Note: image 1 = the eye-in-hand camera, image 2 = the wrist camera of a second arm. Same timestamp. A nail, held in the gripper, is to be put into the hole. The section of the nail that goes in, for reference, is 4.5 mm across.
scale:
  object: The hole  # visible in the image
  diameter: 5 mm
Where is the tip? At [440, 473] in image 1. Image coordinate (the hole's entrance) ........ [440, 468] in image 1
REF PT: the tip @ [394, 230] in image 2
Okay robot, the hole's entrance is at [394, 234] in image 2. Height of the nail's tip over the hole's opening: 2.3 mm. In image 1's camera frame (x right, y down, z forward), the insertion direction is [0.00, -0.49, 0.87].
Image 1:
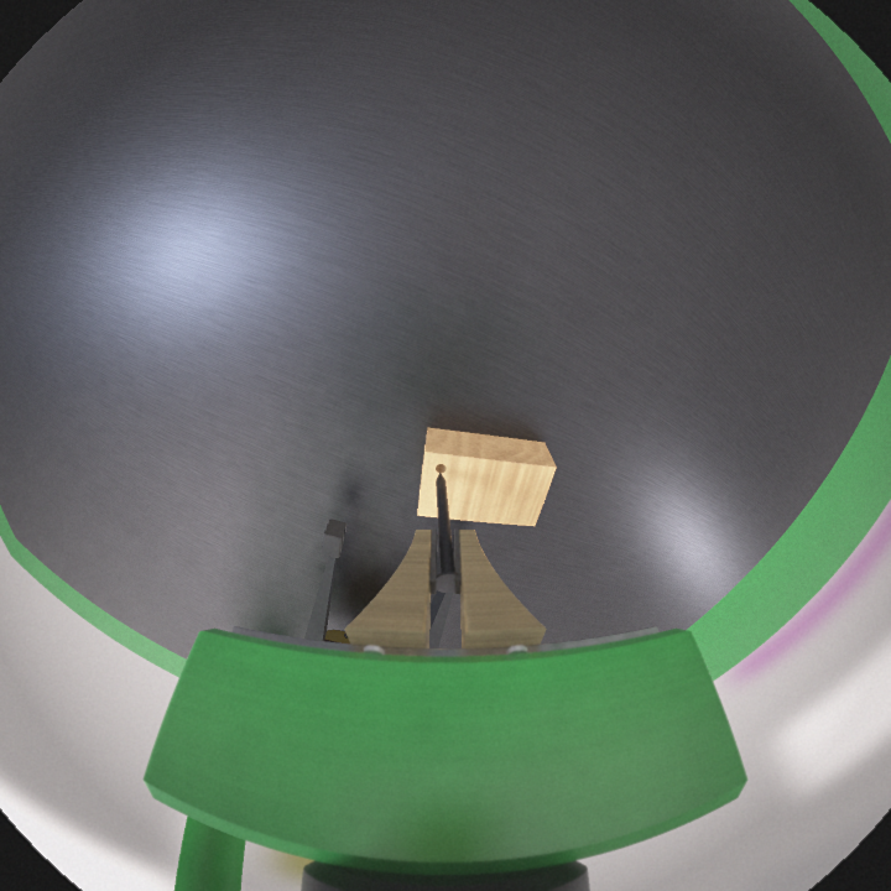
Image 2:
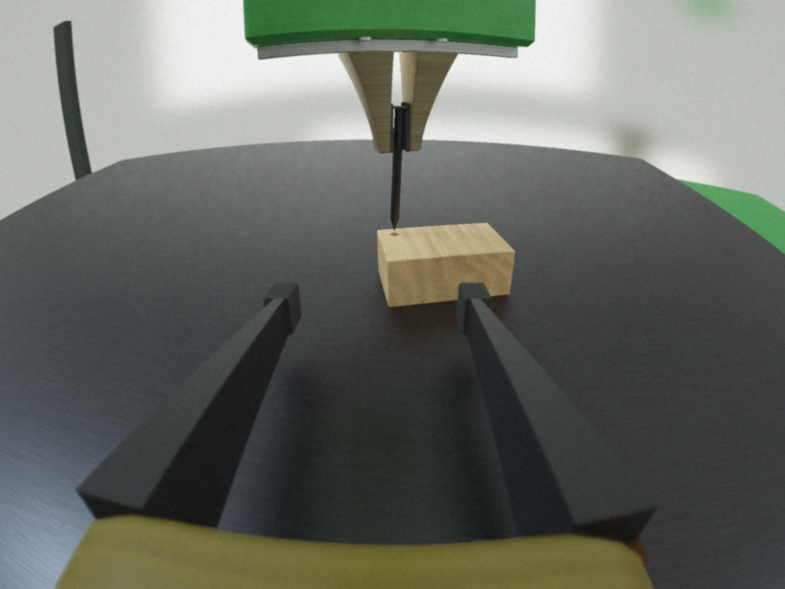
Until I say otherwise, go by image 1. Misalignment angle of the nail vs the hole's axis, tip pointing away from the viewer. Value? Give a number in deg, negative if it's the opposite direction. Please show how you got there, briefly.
If it were straight, the nail would be seen about 34° from end-on
It's seen about 34° from end-on
Its rear end leans 34 - 34 = 0°
=> 0
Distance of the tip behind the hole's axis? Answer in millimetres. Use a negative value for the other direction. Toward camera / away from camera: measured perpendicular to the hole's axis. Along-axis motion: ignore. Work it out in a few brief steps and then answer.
Image 1: tip at [440, 473], hole at [440, 468]
Image 2: tip at [394, 230], hole at [394, 234]
Let g be the gap along the axis, d the offset away from image 1's camera, and s the offset to the right in image 1
s ≈ -0.3 mm
In image 1 it looks 2.0 mm out along the axis: 0.55 g + 0.84 d = 2.0
In image 2 it looks 1.8 mm out along the axis: 0.92 g - 0.37 d + 0.1 s = 1.8
Solving: g = 2.3 mm, d = 0.9 mm
=> 0.9
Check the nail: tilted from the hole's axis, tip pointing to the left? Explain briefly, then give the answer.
Tip at [440, 473]
50 mm back along its center line: [446, 555]
If it were straight, that would be at [438, 554]
The difference has a component of 8.3 px to the right
At about 2.95 px/mm, that's 8.3 / 2.95 = 2.8 mm
Its rear end leans asin(2.8 / 50) = 3° that way, so its tip points to the left
=> yes
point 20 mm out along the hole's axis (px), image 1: [440, 495]
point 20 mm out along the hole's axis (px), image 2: [393, 196]
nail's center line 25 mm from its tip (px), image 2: [396, 183]
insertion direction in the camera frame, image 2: [0.01, 0.86, 0.50]
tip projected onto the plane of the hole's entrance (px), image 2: [394, 234]
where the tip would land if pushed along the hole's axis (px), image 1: [440, 470]
